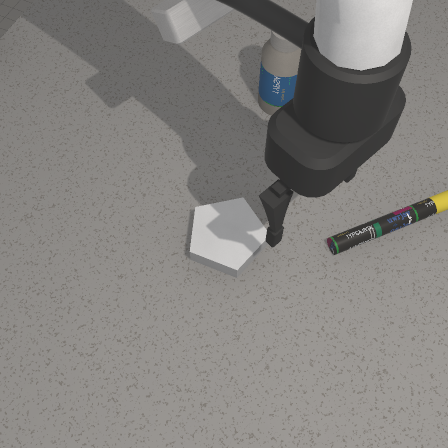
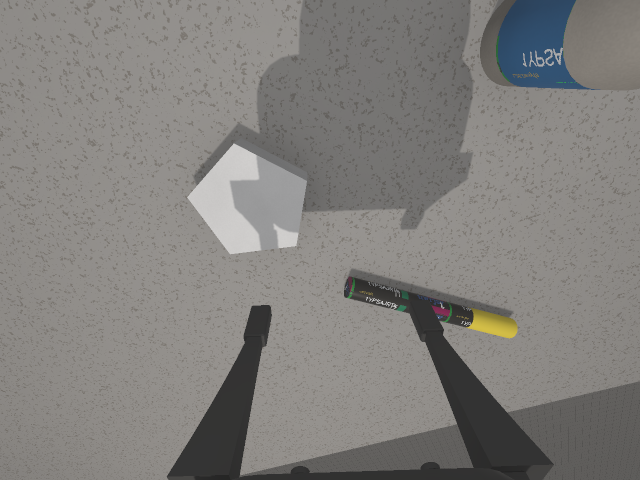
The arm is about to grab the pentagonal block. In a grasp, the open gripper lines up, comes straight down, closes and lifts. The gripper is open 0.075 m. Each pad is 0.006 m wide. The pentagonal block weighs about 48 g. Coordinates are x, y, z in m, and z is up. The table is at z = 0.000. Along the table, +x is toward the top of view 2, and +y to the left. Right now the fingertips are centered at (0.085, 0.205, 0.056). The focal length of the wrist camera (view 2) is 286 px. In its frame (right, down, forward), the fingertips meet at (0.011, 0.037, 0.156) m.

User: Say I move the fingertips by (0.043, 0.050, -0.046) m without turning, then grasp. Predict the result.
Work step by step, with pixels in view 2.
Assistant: Open fingertips: (193, 205) and (316, 202)
Their height above the table: 0.010 m
Way in: clear.
The fingers overlap it by 0.006 m from their tips.
Width at the pads: 0.063 m
Once gripped, the pads press on it about 20° from head-on.
Weight: about 48 g
Center of mass: (253, 202), 0.001 m horizontally from the middle of where it's gripped
The pads can hold that.
Answer: It's held firmly, and lifts cleanly.

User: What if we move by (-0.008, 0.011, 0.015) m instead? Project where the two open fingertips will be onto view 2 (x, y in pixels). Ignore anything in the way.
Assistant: (246, 342) and (393, 338)

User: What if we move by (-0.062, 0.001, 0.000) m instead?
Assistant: (278, 382) and (393, 379)
